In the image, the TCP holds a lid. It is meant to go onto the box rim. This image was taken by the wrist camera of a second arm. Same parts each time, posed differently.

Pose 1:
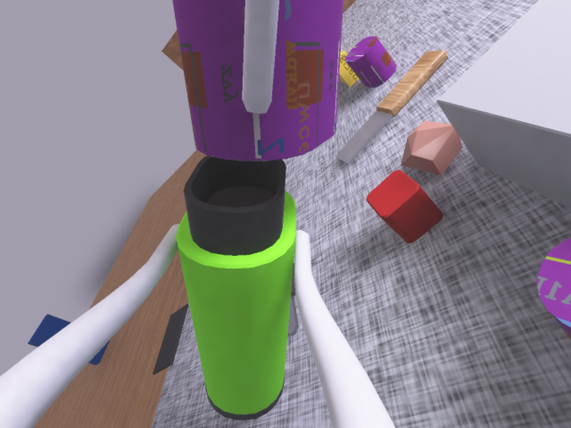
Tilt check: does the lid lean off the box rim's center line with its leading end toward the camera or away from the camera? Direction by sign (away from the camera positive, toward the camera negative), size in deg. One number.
-7
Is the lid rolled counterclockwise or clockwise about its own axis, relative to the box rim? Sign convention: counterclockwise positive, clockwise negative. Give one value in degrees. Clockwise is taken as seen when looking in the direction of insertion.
-25
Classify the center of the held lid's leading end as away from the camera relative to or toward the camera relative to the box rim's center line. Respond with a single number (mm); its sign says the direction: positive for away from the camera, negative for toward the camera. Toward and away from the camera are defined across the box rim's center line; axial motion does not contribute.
+2
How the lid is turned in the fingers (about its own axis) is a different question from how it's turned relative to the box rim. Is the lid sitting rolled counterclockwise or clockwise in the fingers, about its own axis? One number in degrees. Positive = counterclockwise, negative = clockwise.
-25
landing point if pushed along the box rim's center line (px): (269, 171)

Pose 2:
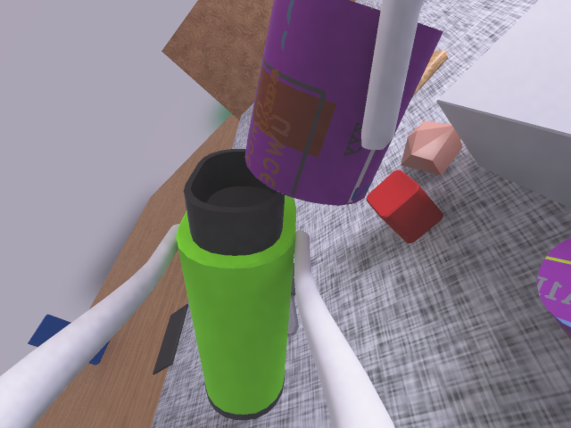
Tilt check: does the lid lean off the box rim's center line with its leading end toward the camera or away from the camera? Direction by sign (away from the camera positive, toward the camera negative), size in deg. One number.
+1
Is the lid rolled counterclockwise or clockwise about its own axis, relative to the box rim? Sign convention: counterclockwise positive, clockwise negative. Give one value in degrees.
+5
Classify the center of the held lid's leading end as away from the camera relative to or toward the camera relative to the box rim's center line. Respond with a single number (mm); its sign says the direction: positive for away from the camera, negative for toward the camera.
-3
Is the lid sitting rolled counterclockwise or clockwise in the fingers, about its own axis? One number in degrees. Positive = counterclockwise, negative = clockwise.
-13
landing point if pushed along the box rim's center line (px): (303, 182)

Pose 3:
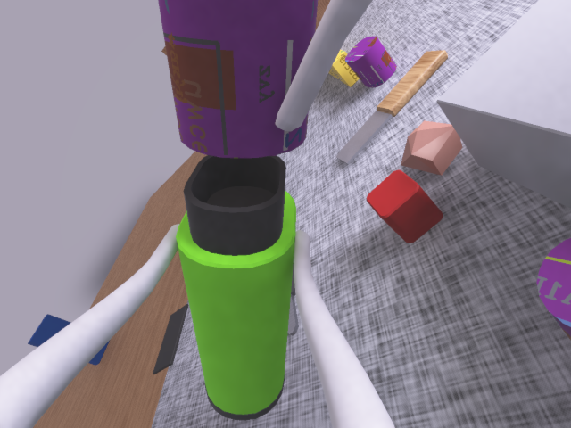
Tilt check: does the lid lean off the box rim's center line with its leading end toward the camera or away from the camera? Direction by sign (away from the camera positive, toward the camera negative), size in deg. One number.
0
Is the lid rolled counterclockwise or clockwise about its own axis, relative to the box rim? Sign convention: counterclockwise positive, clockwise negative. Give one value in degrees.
+13
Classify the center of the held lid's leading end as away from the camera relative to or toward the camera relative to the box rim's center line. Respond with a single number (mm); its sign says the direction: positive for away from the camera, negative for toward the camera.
+4
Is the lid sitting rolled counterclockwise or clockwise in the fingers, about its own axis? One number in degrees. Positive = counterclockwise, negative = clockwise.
-20
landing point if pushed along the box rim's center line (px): (244, 168)

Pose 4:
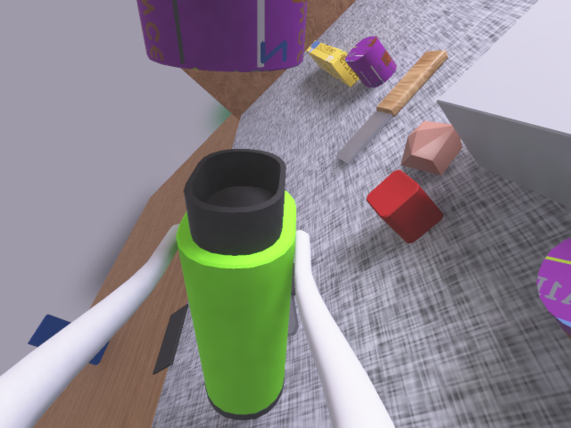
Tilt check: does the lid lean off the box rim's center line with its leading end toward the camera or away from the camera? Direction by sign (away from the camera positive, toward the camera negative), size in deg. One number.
0
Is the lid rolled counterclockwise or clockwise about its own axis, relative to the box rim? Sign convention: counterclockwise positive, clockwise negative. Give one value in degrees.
0
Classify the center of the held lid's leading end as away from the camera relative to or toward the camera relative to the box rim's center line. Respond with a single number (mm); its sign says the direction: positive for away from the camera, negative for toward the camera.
0
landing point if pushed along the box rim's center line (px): (238, 175)

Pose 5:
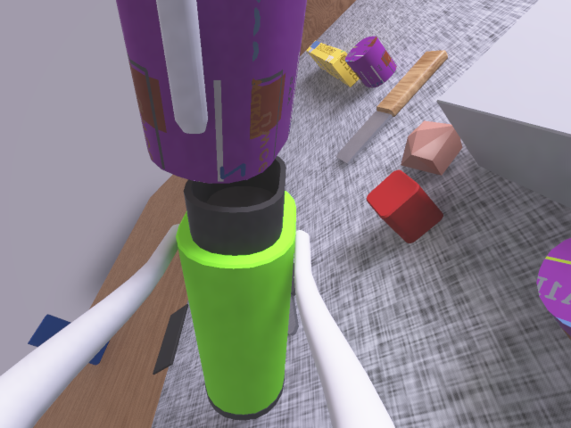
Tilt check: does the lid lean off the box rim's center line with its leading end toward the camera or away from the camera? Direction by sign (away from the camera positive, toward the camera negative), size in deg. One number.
+8
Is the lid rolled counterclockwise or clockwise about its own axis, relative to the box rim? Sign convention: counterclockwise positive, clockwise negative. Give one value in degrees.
-15
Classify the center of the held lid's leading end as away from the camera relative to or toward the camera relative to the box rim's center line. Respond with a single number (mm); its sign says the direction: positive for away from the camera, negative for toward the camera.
+3
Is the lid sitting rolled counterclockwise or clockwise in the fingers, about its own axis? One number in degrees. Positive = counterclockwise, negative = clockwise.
-15
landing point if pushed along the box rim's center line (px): (227, 170)

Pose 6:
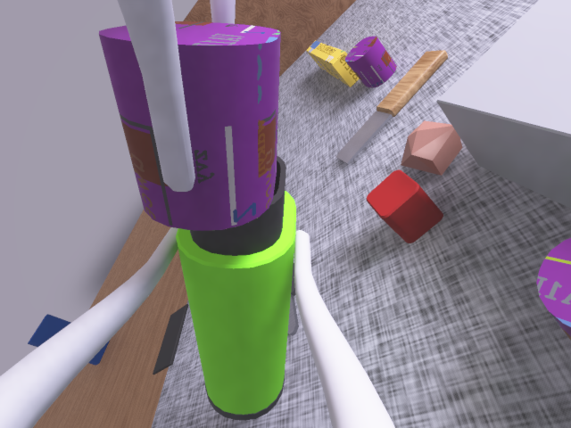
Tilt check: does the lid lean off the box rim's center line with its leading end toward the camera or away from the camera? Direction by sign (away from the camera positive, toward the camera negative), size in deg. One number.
0
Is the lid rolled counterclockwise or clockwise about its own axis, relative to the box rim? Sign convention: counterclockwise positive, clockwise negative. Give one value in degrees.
0
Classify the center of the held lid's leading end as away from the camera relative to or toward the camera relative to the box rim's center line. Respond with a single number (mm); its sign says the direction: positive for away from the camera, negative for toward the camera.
-4
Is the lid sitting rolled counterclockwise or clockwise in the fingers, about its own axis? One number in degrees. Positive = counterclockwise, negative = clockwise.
0
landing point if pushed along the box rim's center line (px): (216, 183)

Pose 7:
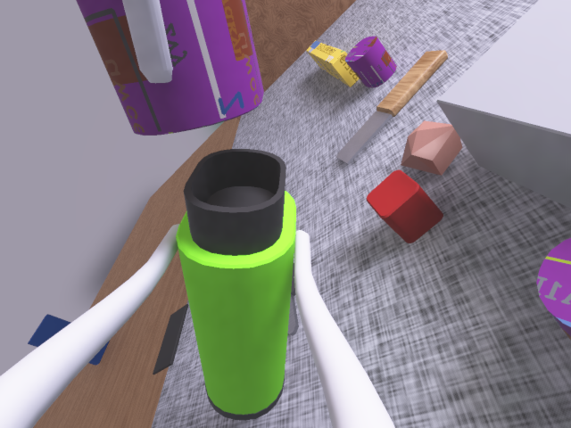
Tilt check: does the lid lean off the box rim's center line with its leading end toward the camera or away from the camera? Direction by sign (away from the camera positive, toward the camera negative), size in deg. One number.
-7
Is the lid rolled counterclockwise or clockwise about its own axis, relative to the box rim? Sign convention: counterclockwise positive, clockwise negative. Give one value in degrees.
+4
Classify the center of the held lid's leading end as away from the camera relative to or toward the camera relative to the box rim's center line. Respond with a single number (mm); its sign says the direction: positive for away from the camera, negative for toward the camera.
+5
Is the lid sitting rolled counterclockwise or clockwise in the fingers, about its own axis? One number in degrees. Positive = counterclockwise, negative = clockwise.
0
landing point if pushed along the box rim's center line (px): (210, 166)

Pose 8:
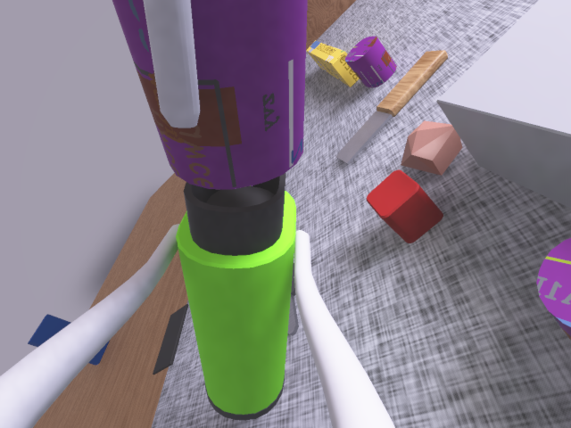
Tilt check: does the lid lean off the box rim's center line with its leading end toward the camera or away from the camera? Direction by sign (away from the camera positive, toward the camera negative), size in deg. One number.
+10
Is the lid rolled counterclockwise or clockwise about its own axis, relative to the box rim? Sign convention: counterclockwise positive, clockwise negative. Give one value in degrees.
+26
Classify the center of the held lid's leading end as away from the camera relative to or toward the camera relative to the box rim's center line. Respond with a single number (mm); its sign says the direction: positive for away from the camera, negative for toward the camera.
-3
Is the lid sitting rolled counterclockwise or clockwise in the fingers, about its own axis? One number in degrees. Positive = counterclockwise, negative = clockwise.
+26
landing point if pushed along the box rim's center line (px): (232, 181)
